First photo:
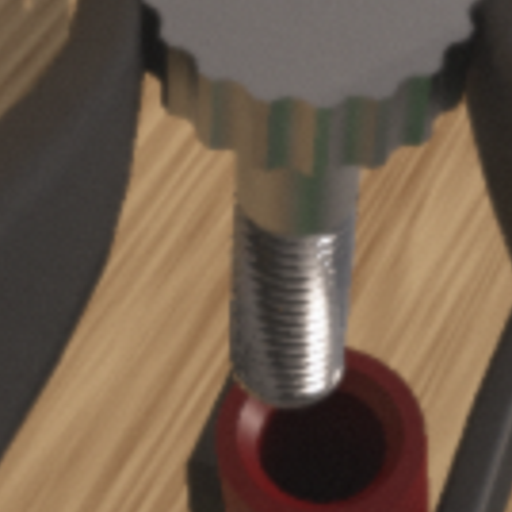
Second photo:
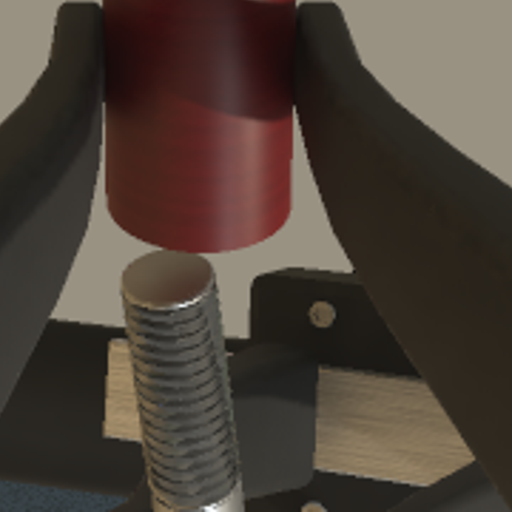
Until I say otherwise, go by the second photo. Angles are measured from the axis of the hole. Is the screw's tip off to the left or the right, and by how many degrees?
The left, 6°
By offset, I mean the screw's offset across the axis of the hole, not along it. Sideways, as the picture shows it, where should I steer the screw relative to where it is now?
Further right
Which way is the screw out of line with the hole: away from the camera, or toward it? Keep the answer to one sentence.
It is out of line toward the camera.
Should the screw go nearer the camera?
No
